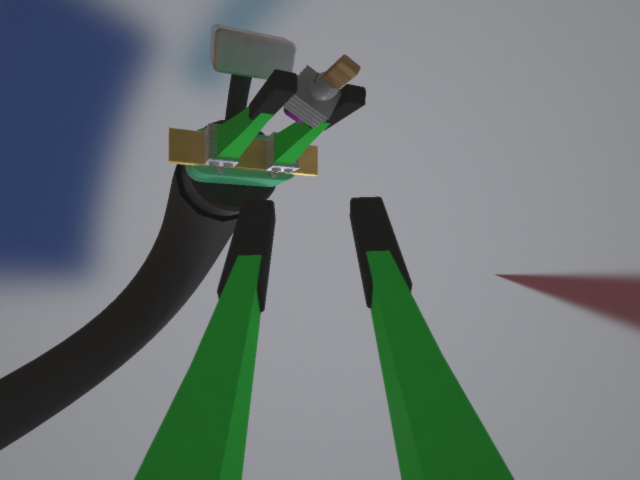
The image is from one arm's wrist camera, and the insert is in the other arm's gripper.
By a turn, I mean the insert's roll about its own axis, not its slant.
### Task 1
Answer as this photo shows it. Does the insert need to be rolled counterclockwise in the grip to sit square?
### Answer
yes
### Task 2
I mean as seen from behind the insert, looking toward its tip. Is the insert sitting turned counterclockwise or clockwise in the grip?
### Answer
counterclockwise
